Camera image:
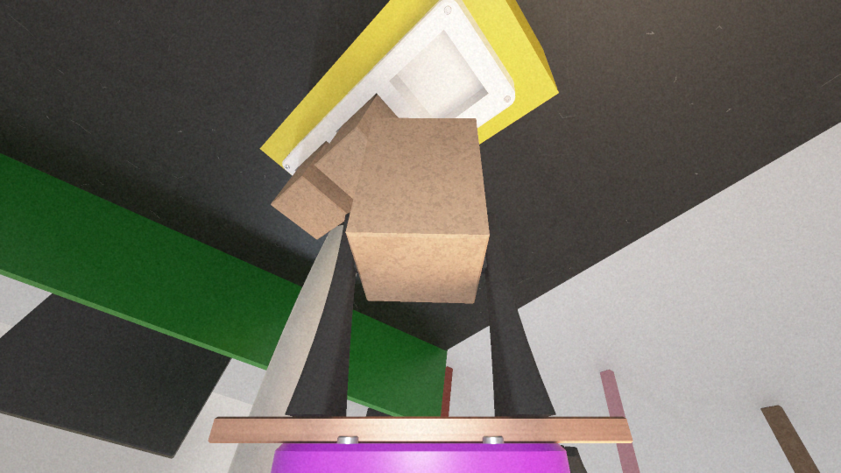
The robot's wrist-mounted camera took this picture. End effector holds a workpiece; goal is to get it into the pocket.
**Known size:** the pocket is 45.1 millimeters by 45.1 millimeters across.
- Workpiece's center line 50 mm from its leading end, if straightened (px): (404, 231)
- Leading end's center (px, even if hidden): (424, 158)
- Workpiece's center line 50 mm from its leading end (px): (420, 243)
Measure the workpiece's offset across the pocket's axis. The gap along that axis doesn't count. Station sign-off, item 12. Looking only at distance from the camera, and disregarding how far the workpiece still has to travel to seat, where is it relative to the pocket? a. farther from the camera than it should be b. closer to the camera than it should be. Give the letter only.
a
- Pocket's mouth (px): (438, 87)
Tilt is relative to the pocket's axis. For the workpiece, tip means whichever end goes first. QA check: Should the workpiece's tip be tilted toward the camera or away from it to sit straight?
The tip should be tilted 5° away from the camera.
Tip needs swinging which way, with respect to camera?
Away from the camera.
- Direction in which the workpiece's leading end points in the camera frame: [0.04, -0.78, 0.62]
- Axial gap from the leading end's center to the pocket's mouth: 79.5 mm
